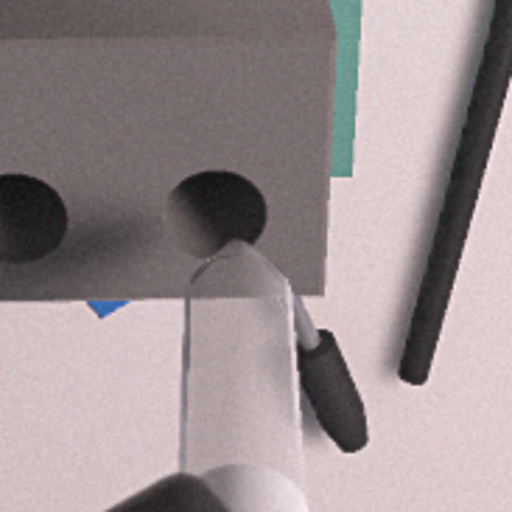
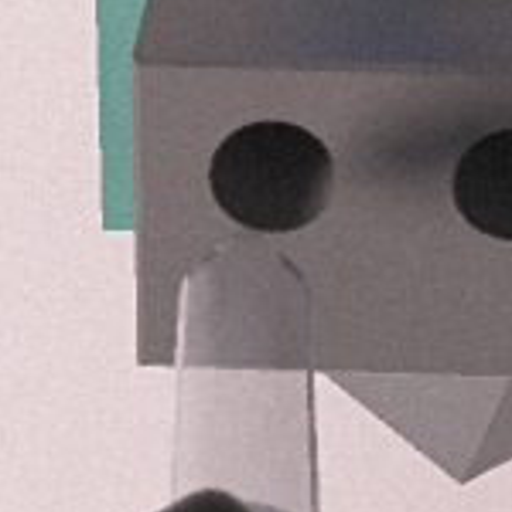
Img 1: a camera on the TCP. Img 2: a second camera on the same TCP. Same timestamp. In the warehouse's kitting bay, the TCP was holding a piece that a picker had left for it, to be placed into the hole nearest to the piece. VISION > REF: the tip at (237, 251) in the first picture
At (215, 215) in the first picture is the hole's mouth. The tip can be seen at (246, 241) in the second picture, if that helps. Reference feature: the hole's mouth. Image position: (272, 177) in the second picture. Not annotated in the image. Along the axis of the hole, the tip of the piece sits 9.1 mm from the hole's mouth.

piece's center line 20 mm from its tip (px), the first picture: (239, 363)
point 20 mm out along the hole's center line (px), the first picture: (225, 324)
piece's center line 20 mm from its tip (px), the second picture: (244, 378)
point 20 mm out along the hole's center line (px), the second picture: (261, 294)
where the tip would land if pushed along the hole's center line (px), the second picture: (251, 190)
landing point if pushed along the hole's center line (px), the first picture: (232, 204)
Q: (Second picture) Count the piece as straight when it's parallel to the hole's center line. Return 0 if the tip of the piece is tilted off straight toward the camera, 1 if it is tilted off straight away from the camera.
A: 0
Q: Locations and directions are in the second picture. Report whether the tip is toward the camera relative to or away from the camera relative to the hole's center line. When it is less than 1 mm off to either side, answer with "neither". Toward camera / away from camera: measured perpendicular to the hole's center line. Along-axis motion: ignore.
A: away
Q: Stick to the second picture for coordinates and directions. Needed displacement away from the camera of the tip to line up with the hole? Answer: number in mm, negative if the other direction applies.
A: -1.5
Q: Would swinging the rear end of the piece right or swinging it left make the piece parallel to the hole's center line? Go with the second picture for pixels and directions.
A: left
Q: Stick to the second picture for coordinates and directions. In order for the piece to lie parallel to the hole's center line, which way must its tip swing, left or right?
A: right
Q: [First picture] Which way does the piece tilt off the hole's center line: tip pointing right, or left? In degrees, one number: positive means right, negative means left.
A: 3
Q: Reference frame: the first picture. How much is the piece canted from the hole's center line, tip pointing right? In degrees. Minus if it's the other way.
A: 3
